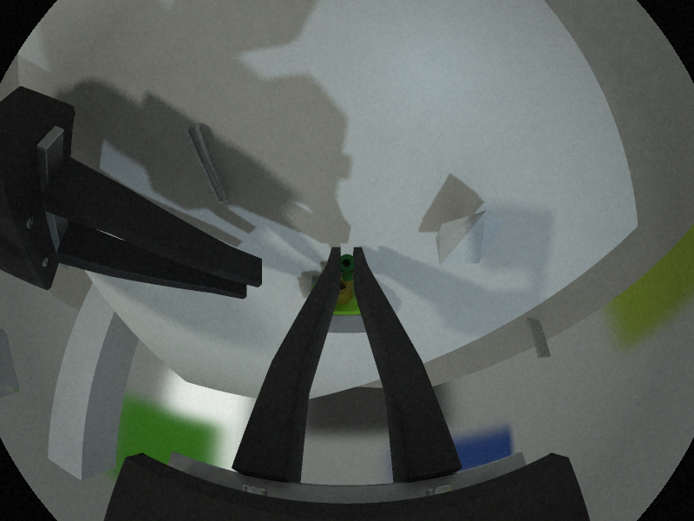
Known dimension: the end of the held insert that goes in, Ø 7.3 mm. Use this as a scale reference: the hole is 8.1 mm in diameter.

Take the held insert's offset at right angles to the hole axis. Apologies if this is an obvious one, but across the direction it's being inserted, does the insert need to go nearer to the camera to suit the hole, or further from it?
further
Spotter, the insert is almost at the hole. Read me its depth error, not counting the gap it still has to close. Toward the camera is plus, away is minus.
+1.5 mm
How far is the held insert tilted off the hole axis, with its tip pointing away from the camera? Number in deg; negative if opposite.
21
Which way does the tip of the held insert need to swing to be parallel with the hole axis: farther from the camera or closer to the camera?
Closer
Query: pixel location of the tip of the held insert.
(347, 275)
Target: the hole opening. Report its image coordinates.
(341, 284)
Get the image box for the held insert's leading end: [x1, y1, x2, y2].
[341, 270, 352, 281]
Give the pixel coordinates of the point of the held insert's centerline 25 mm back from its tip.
(346, 264)
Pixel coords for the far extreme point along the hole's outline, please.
(341, 279)
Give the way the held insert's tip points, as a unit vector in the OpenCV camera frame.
[0.01, 0.31, 0.95]
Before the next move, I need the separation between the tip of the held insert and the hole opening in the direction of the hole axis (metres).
0.0125 m
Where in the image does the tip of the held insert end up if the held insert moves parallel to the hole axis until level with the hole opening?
(347, 286)
